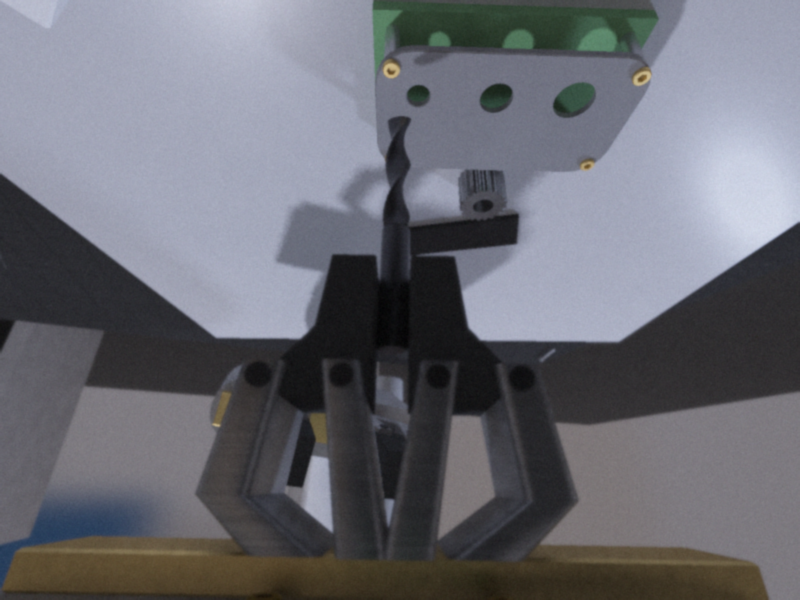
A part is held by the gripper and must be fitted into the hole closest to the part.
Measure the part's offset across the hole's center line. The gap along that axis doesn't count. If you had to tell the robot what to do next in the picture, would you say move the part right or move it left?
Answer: I'd say move it right.

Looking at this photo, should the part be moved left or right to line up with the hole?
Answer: It should be moved right.

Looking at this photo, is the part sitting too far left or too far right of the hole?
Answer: It's sitting too far left.

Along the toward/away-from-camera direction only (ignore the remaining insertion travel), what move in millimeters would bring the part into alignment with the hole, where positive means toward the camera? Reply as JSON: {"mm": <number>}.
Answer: {"mm": -5}
